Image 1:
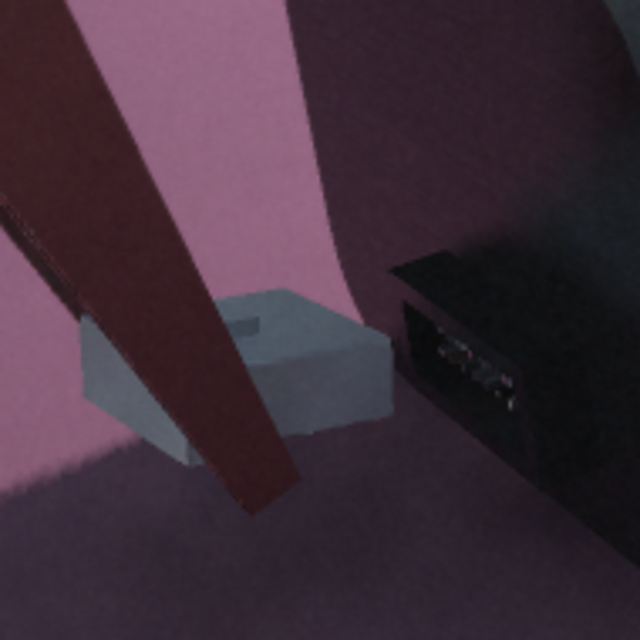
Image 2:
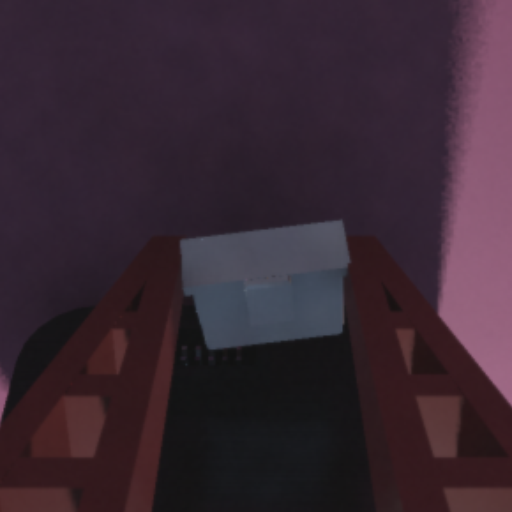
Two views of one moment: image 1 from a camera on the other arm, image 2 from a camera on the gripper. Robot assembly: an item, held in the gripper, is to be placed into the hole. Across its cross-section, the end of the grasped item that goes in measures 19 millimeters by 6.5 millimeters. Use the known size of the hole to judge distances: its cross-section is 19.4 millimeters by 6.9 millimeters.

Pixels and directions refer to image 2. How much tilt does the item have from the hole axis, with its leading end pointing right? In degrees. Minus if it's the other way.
5

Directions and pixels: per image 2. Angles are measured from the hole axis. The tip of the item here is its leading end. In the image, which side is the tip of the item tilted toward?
Right

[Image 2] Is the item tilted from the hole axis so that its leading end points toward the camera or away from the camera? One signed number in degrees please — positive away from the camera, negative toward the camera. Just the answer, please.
12

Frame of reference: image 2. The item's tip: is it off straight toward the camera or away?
Away, by 12°.

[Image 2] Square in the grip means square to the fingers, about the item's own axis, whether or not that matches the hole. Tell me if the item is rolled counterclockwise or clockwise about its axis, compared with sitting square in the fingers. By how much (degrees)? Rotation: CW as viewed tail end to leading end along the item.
Counterclockwise, 6°

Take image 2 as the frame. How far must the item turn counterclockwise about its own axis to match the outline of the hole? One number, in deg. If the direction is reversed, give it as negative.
-5

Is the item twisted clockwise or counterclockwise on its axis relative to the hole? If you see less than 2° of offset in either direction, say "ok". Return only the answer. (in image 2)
Counterclockwise

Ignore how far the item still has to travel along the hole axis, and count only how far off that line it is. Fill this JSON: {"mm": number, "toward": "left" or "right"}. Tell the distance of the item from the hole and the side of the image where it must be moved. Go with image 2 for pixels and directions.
{"mm": 11.9, "toward": "left"}

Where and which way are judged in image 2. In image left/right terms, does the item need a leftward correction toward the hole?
Yes
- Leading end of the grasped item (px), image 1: [338, 349]
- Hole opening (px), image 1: [461, 376]
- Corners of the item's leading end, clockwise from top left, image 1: [284, 285], [394, 337], [397, 417], [287, 359]
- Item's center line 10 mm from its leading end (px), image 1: [225, 369]
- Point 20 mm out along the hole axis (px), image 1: [223, 467]
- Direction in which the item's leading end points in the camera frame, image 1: [0.84, -0.14, 0.52]
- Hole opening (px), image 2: [190, 346]
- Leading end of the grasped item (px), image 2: [272, 322]
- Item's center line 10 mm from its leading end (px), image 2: [268, 286]
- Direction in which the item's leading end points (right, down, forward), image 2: [0.07, 0.56, 0.83]
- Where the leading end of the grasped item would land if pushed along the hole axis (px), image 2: [272, 345]
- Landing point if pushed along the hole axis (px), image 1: [396, 327]

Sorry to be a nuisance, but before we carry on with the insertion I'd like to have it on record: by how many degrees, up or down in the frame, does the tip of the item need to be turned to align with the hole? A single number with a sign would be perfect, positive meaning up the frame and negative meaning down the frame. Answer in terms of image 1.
+9°

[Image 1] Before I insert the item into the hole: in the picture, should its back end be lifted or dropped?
Dropped
